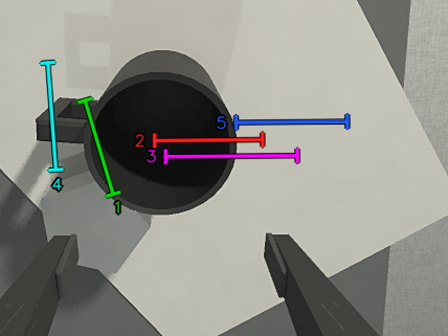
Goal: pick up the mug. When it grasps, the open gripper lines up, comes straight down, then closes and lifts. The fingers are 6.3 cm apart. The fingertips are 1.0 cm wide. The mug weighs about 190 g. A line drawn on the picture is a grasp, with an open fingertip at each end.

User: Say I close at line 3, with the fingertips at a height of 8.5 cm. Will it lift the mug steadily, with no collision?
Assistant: No.
